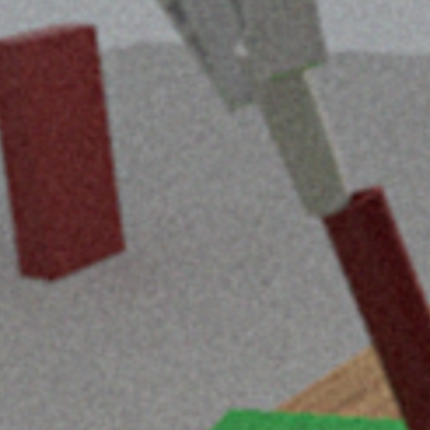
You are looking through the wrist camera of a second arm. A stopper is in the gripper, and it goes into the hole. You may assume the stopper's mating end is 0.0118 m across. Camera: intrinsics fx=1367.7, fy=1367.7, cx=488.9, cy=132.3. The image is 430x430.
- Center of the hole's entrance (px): (350, 199)
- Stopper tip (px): (327, 202)
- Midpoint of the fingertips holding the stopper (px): (277, 86)
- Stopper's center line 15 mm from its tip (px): (304, 143)
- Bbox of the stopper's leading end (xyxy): [305, 189, 350, 216]
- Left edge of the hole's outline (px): (324, 209)
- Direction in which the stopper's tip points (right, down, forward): [0.27, 0.85, 0.45]
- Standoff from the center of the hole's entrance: 2 mm
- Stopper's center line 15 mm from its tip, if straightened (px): (301, 138)
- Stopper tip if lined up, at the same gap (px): (347, 192)
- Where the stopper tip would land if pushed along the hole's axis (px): (330, 209)
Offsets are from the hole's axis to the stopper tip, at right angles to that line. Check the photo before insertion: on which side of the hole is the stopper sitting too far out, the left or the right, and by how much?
The left, 5 mm
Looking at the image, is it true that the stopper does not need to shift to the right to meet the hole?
No
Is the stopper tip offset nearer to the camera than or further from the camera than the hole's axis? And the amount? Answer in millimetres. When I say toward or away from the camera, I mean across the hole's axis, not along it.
Can't tell exactly from this view: probably between 13 mm nearer and 4 mm further. I'd look again from closer, or from another side.
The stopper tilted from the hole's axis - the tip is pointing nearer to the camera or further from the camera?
Further
